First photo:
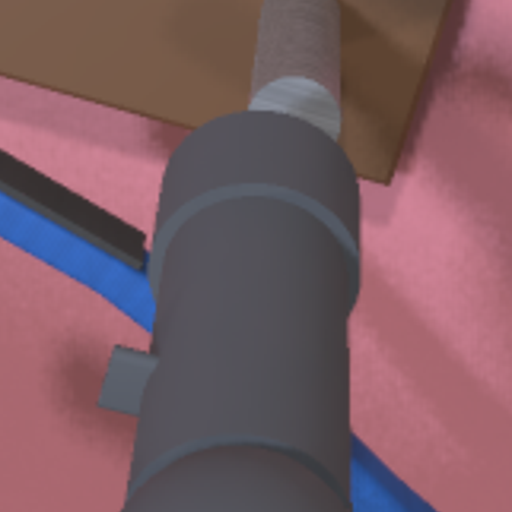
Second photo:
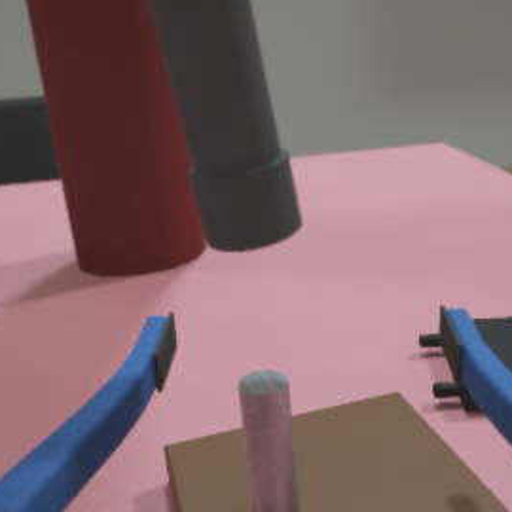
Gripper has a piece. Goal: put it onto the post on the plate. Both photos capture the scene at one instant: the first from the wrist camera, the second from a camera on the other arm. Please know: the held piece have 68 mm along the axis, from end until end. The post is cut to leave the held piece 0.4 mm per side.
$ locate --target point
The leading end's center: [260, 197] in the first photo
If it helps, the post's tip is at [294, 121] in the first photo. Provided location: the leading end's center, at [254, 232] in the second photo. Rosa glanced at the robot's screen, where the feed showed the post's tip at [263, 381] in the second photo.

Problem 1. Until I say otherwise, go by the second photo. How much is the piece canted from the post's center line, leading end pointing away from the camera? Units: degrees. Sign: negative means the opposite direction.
3.8
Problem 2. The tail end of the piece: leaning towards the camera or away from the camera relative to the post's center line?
towards
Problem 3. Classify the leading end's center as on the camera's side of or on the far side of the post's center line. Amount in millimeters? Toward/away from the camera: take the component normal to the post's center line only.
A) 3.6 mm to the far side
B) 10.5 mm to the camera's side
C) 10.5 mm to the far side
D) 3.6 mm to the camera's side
A
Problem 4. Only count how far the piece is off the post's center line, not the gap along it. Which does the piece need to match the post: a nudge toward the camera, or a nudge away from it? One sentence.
It needs a nudge toward the camera.
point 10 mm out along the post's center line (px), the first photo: [292, 153]
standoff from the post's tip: 29.9 mm
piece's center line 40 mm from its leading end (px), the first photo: [242, 457]
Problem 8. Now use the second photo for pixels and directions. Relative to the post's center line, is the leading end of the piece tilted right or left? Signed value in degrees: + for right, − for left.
7.1
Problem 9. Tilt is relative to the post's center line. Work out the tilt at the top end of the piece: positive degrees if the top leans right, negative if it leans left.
-7.1°
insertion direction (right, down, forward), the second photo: [0.07, 0.93, 0.35]
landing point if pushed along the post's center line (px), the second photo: [269, 372]
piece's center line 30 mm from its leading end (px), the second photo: [217, 72]
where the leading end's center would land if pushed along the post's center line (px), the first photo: [270, 95]
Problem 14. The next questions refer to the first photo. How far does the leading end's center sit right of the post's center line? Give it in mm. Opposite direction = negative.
-2.8
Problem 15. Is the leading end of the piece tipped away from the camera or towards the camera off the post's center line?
towards
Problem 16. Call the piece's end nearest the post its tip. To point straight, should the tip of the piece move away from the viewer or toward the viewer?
away
